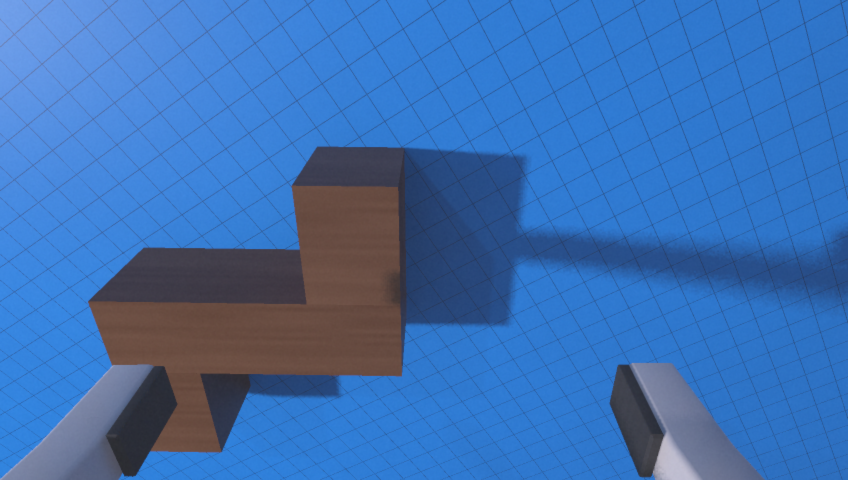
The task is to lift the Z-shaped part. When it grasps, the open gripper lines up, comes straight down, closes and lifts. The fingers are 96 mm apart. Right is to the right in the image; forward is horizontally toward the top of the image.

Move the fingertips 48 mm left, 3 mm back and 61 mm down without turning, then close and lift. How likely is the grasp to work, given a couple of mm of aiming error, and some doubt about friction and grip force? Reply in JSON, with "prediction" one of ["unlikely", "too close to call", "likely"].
{"prediction": "too close to call"}

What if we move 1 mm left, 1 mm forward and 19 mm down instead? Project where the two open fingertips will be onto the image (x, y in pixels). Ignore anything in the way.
(203, 325) and (586, 323)

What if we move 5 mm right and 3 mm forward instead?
(192, 373) and (640, 371)
